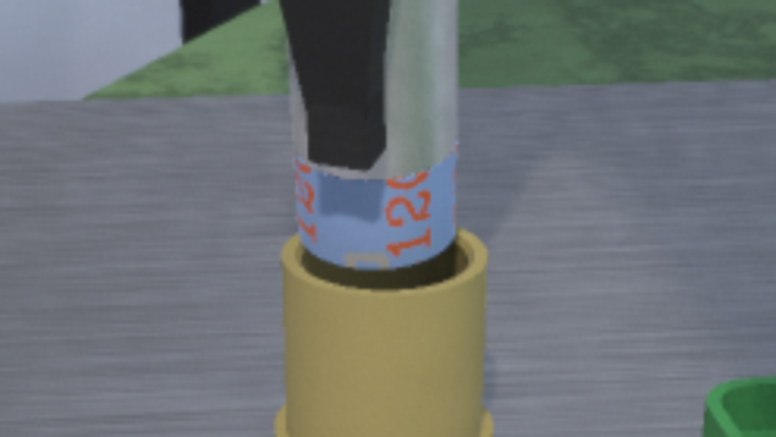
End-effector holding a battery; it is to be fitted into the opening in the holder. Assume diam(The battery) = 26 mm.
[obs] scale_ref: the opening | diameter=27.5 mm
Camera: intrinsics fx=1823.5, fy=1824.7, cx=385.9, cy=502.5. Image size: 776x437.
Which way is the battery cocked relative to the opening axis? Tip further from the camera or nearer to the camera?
Further
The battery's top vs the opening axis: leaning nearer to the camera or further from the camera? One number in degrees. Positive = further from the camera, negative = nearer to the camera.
-7.8
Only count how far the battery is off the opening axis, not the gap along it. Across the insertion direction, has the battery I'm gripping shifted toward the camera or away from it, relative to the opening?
It has shifted away from the camera.
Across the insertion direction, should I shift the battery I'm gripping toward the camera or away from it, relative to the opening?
I should shift it toward the camera.
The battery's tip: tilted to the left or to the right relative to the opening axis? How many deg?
1.5° right
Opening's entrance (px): (384, 253)
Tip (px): (377, 230)
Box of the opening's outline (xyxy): [301, 221, 468, 287]
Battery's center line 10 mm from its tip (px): (375, 175)
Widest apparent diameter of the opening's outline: 167 px
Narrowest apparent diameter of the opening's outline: 66 px
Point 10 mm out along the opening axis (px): (385, 195)
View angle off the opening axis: 66.8°
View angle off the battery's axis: 59.8°
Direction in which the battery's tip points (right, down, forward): [0.02, 0.78, 0.63]
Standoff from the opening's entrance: 0.003 m
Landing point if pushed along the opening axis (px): (377, 246)
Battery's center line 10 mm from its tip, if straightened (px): (377, 172)
